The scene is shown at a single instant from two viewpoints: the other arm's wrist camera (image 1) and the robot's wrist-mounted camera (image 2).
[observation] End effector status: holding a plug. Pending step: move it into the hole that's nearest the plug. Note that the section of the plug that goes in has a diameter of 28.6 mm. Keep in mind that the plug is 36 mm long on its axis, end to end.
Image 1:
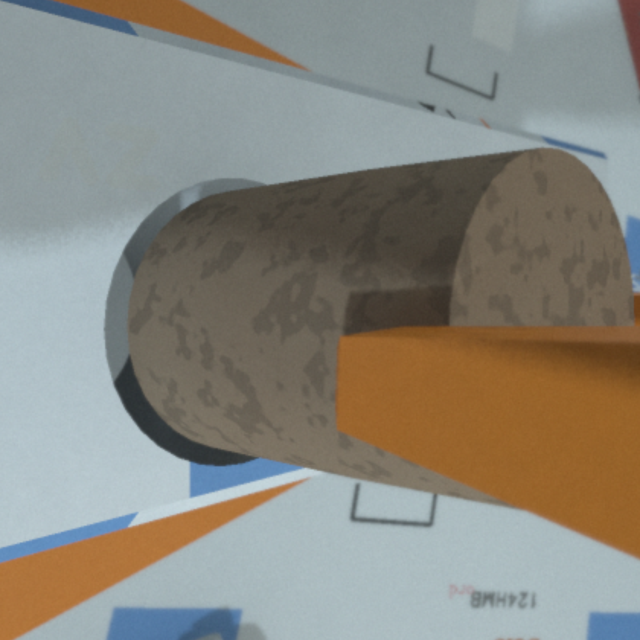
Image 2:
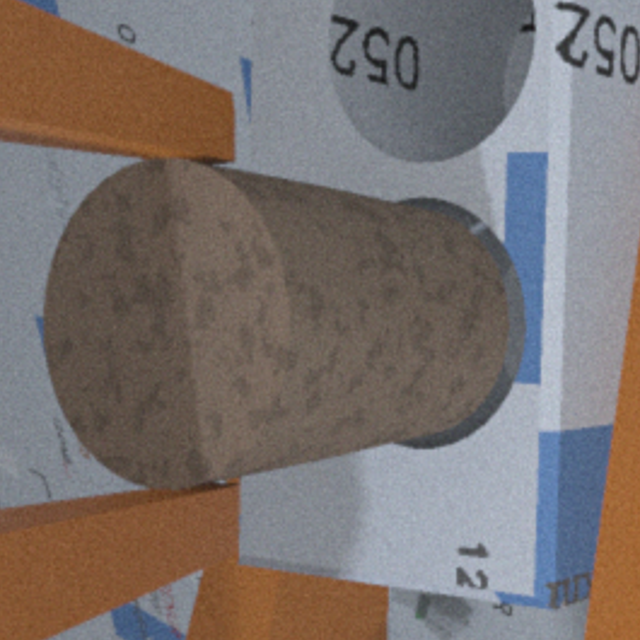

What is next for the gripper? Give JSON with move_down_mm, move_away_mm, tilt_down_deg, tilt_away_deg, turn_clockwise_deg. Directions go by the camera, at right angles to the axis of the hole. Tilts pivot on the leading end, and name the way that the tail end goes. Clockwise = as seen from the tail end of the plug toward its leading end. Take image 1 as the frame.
{"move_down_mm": 0.2, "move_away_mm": -0.1, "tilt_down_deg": 0, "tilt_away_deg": 0, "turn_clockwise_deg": 0}
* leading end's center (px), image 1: [248, 318]
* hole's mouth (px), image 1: [242, 321]
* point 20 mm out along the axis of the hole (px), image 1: [397, 325]
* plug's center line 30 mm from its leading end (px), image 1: [495, 326]
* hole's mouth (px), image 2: [419, 323]
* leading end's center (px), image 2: [414, 322]
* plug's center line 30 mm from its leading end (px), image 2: [214, 323]
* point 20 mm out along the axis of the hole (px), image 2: [296, 324]
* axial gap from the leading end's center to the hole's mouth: 1 mm
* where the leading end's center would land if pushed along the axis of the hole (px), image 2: [417, 322]
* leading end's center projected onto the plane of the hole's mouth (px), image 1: [243, 318]
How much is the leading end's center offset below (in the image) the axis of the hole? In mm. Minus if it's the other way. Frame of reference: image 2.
0
